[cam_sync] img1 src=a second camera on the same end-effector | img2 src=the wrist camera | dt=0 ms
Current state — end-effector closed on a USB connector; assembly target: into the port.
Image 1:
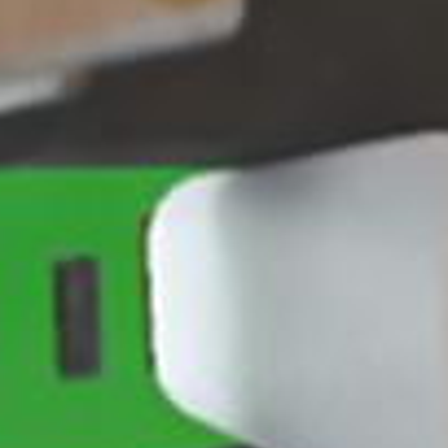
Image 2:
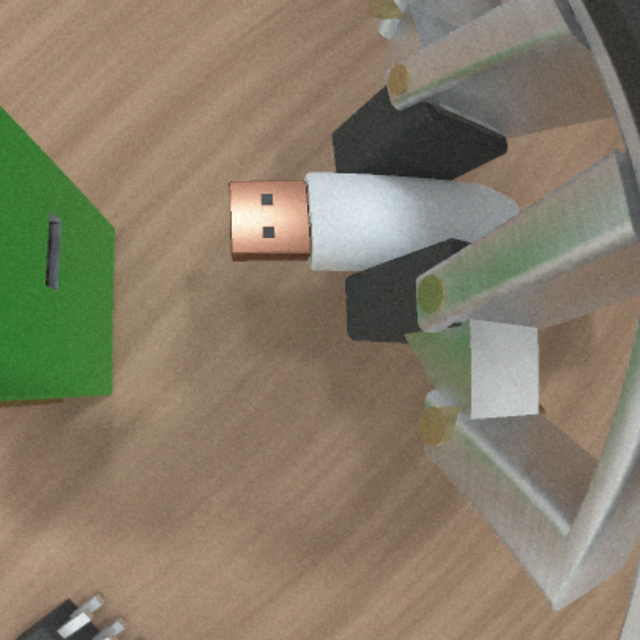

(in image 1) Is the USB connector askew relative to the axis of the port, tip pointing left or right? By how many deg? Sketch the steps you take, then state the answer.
Tip at (170, 290)
30 mm back along its center line: (324, 314)
If it were straight, that would be at (324, 314)
The difference has a component of 0.0 px right
At about 18.88 px/mm, that's 0.0 / 18.88 = 0.0 mm
Its tail end leans asin(0.0 / 30) = 0° that way
Answer: 0°
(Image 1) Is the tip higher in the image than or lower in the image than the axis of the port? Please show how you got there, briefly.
Tip at (170, 290), port at (77, 318)
Gap along the axis ≈ 28.1 mm
Pushed straight in, it lands at (97, 278)
Its miss has a component of 39.6 px toward the top of the picture
Scale that way ≈ 10.16 px/mm
Offset = 39.6 / 10.16 = 3.9 mm
Answer: Higher
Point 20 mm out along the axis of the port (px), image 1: (120, 334)
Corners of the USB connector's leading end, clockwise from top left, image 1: (136, 211), (195, 208), (203, 367), (144, 372)
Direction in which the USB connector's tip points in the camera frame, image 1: [-0.36, 0.03, 0.93]
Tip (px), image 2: (230, 221)
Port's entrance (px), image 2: (53, 251)
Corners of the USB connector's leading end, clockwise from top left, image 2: (228, 180), (230, 192), (232, 262), (230, 254)
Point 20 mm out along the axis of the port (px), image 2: (176, 242)
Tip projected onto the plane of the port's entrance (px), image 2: (59, 233)
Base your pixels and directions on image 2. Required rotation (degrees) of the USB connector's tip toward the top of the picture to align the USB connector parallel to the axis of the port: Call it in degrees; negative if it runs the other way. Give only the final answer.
0
